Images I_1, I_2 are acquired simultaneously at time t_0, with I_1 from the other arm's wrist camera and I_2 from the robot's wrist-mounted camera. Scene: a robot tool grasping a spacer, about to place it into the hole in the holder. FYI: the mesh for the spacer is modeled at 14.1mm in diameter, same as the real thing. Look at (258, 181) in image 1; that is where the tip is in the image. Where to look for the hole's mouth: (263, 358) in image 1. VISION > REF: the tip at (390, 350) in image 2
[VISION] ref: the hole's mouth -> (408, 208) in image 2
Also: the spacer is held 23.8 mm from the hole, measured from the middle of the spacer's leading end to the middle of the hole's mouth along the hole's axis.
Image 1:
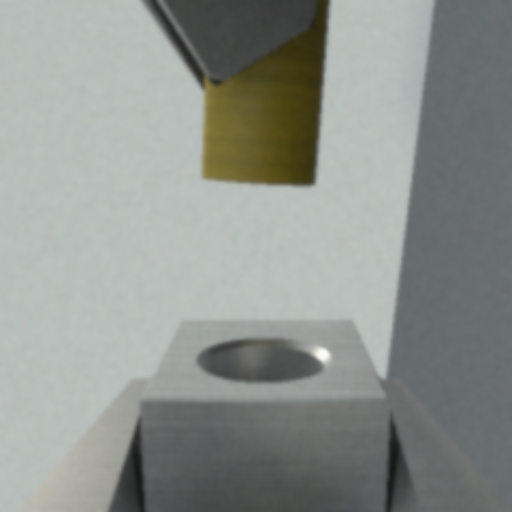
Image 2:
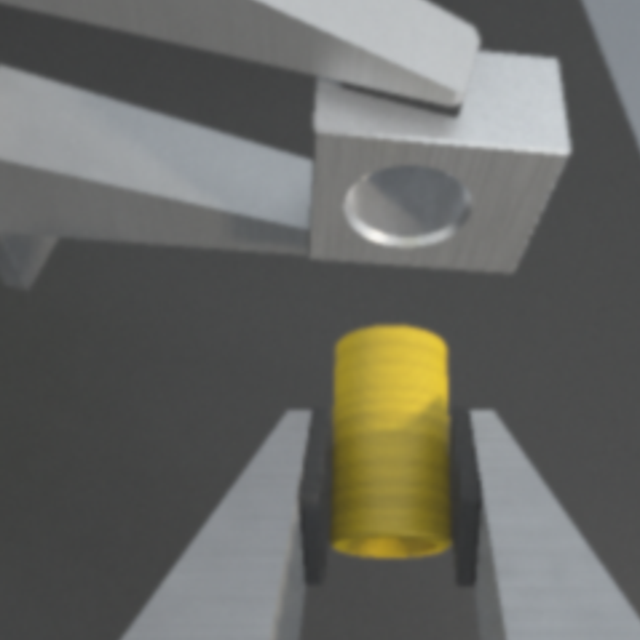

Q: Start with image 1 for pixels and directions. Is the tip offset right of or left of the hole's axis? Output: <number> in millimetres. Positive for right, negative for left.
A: -0.6
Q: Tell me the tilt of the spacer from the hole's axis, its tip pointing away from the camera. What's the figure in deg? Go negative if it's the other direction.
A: -0.6
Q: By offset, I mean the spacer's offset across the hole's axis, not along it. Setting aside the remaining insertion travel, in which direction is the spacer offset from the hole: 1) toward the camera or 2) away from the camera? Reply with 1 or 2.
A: 1
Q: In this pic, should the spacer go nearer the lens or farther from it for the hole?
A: Farther
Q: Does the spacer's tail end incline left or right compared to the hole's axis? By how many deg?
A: Right, 3.6°
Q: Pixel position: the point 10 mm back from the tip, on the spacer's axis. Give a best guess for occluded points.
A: (263, 95)
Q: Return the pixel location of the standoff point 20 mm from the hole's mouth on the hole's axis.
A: (263, 210)
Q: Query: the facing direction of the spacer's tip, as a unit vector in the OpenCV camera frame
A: [-0.06, 0.97, 0.24]
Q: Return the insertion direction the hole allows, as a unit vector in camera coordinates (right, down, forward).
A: [0.00, 0.97, 0.25]
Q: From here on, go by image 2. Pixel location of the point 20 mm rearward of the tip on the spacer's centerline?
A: (390, 504)
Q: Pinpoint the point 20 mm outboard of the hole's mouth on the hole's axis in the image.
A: (409, 328)
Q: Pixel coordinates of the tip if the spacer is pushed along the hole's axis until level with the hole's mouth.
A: (391, 205)
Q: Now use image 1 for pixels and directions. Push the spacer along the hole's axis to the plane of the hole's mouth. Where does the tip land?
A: (259, 364)
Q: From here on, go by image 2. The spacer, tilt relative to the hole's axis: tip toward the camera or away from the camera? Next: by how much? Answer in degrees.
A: Toward, 3.6°
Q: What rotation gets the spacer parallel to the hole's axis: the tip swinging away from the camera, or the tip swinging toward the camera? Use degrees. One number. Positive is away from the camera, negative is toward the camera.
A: 3.6
